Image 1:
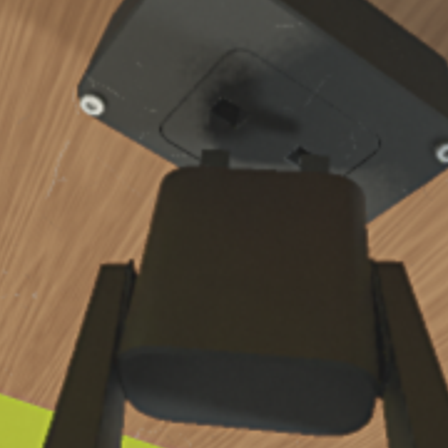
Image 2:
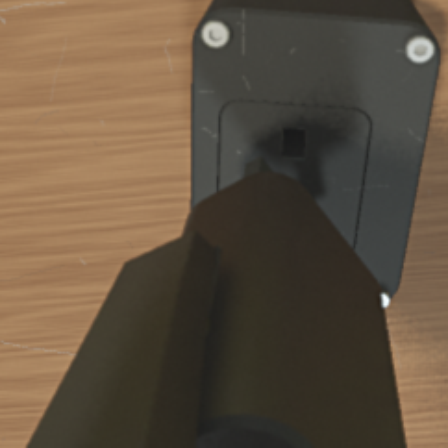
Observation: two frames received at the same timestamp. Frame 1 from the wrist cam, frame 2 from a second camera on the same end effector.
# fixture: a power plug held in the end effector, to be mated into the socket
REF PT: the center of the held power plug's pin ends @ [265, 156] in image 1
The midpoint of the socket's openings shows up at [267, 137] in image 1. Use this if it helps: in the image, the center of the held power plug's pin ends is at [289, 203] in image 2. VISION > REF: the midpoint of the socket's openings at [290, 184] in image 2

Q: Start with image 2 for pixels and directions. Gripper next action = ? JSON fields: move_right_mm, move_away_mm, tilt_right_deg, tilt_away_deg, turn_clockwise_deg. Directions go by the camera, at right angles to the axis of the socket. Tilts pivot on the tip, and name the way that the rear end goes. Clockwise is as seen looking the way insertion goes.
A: {"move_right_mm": 0.0, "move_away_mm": 0.1, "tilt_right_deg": 0, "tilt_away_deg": -2, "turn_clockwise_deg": 37}

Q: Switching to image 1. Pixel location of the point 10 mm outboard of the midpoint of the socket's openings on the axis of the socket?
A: [264, 168]

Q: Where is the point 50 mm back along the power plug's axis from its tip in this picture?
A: [247, 368]

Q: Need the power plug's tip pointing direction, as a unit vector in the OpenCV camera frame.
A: [0.11, -0.64, 0.76]

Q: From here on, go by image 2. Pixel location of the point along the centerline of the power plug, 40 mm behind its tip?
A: [280, 401]

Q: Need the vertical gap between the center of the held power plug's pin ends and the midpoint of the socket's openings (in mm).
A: 6.5 mm

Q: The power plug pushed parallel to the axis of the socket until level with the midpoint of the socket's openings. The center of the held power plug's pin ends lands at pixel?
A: [290, 184]

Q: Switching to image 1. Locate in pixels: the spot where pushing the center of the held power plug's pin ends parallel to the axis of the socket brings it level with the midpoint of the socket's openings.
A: [267, 137]
